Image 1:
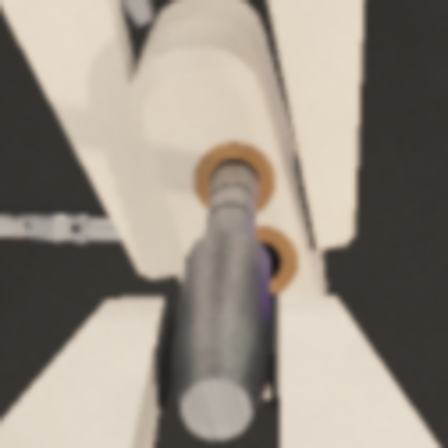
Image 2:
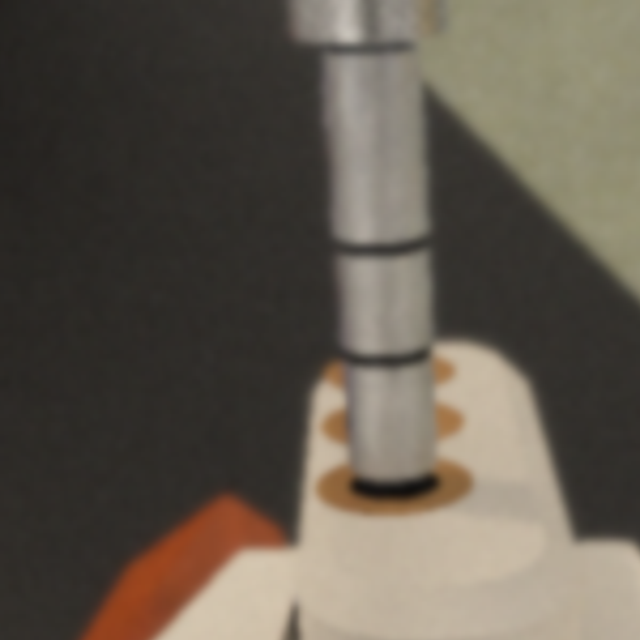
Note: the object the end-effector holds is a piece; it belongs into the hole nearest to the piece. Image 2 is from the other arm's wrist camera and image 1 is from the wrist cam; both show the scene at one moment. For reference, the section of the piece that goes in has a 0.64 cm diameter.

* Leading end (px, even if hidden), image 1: (234, 183)
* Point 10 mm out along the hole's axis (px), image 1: (232, 206)
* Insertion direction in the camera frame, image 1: [0.02, -0.44, 0.90]
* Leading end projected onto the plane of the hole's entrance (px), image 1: (234, 181)

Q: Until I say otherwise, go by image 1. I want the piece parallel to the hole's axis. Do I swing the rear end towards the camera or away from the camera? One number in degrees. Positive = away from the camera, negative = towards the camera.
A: 0.0
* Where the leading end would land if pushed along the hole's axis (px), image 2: (394, 484)
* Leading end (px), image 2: (394, 475)
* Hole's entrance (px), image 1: (234, 181)
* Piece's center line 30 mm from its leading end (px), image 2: (369, 32)
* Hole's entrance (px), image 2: (394, 484)

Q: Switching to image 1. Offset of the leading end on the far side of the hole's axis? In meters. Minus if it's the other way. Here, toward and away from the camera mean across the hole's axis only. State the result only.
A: 0.0000
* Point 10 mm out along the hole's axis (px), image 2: (387, 350)

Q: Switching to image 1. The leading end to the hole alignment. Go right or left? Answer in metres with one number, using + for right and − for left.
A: 0.0000
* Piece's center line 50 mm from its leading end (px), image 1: (221, 344)
